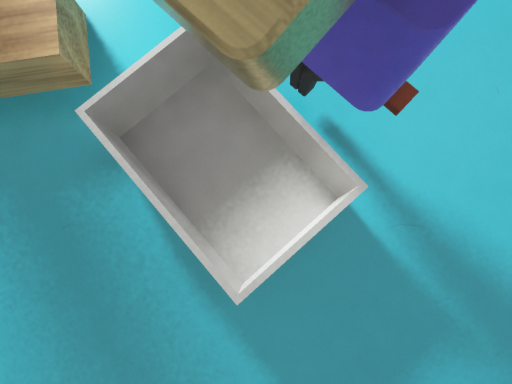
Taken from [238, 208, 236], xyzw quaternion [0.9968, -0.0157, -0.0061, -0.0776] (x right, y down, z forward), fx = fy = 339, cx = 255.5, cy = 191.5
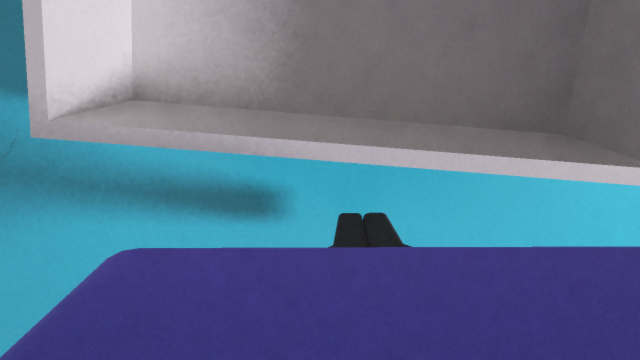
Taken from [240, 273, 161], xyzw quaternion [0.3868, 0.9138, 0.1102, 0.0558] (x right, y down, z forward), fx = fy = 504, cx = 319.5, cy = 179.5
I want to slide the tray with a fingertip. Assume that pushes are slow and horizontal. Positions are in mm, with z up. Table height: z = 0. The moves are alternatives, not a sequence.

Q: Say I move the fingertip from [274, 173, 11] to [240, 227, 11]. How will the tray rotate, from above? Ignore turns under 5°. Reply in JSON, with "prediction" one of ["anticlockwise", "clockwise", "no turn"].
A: {"prediction": "no turn"}

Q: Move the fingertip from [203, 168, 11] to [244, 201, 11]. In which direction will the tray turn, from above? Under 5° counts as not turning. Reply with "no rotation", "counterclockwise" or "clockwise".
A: counterclockwise

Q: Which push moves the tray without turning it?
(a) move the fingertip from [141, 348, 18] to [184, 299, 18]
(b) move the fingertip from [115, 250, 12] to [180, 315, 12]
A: (a)

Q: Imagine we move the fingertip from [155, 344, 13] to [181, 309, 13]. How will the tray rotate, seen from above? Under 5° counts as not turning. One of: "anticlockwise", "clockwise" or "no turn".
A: no turn

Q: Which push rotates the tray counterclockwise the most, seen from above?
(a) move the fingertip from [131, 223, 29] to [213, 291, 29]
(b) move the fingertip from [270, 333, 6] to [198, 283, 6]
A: (b)
